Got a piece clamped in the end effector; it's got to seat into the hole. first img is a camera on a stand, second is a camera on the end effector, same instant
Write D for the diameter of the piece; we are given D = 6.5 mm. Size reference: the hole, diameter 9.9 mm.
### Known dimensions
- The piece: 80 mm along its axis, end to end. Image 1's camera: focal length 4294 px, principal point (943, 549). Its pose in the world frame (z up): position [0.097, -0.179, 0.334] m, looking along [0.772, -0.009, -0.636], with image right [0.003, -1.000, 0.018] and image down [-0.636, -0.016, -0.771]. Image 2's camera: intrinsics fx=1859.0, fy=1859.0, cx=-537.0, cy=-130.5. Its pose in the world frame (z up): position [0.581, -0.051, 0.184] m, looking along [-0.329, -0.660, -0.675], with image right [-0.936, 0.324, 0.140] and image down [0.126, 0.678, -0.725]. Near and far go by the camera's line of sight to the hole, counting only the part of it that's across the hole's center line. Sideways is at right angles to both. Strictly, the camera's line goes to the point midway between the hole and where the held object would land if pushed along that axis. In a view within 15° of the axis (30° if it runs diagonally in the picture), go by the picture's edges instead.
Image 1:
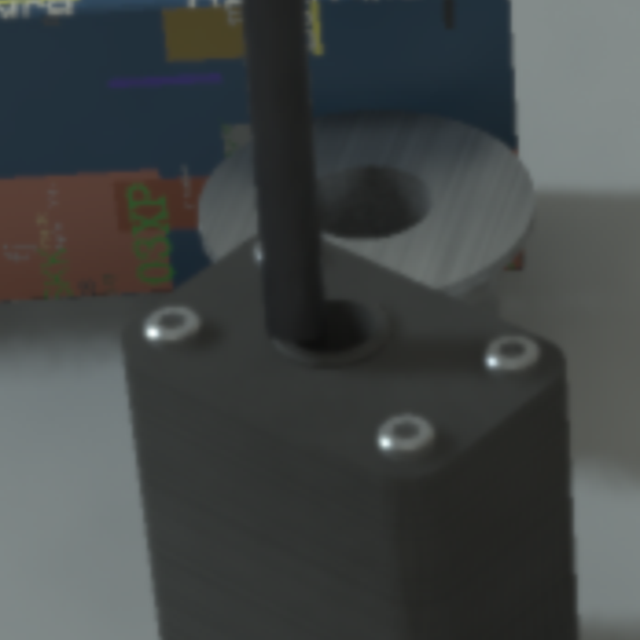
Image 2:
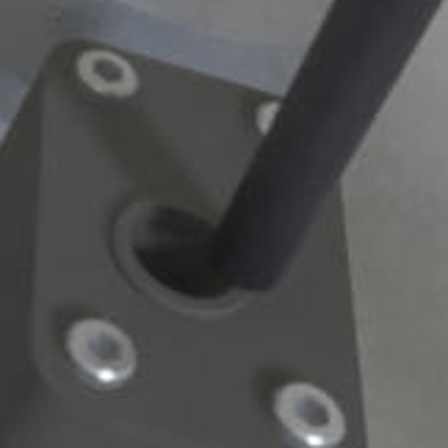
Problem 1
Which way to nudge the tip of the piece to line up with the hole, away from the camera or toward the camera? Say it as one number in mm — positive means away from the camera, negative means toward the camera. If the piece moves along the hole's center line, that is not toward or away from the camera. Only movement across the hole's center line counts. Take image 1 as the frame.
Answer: 3
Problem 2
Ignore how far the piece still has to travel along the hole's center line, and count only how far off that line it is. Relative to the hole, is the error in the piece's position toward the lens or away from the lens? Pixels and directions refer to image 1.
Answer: Toward the lens
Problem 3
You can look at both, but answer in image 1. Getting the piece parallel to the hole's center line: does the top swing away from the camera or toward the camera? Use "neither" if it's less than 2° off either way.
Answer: toward
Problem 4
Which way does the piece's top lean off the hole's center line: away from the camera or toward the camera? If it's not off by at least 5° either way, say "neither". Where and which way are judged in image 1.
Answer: away
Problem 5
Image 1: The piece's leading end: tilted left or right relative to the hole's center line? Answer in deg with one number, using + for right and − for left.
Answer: -1
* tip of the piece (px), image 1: (296, 328)
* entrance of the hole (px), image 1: (331, 325)
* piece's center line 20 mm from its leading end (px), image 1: (284, 159)
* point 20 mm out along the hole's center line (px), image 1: (317, 173)
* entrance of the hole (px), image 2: (184, 252)
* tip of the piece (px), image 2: (245, 259)
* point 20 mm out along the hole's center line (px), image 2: (281, 109)
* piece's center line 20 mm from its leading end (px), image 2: (319, 125)
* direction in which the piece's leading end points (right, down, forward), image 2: [0.01, 0.69, 0.72]
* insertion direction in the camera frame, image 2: [-0.14, 0.72, 0.67]
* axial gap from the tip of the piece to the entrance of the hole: 2 mm
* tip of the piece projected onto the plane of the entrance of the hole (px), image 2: (235, 273)
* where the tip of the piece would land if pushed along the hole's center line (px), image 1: (298, 344)
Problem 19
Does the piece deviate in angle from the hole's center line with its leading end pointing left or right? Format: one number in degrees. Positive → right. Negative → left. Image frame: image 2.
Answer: 4
